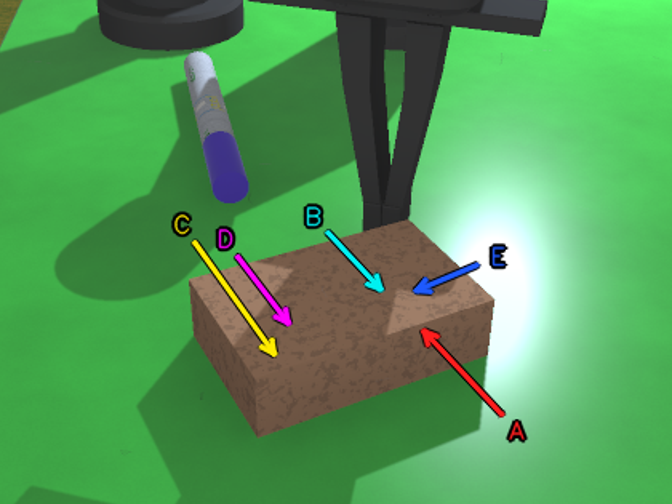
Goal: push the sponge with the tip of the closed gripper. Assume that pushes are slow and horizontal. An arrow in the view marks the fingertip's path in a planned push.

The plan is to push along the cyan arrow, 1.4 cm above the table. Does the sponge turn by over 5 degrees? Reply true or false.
true
